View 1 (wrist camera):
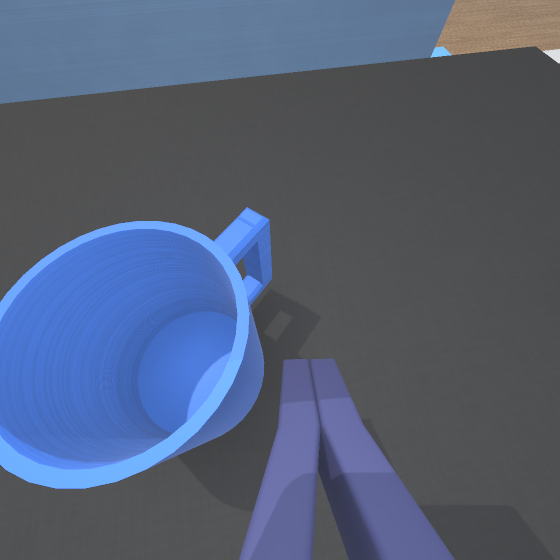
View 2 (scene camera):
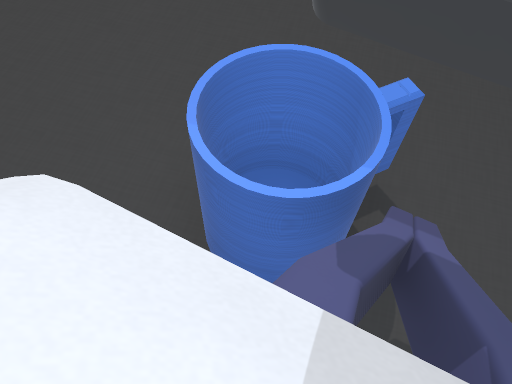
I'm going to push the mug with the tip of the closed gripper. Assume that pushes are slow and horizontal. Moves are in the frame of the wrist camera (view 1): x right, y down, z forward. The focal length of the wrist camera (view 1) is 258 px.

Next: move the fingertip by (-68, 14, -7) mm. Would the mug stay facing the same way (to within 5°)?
No

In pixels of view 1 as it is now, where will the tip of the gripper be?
(104, 431)

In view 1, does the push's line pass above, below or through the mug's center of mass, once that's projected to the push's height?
Below it

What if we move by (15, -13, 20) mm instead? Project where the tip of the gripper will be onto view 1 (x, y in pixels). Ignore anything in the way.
(336, 332)

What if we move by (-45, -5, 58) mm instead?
(220, 333)

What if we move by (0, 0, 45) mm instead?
(299, 348)

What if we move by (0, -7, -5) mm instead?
(310, 367)
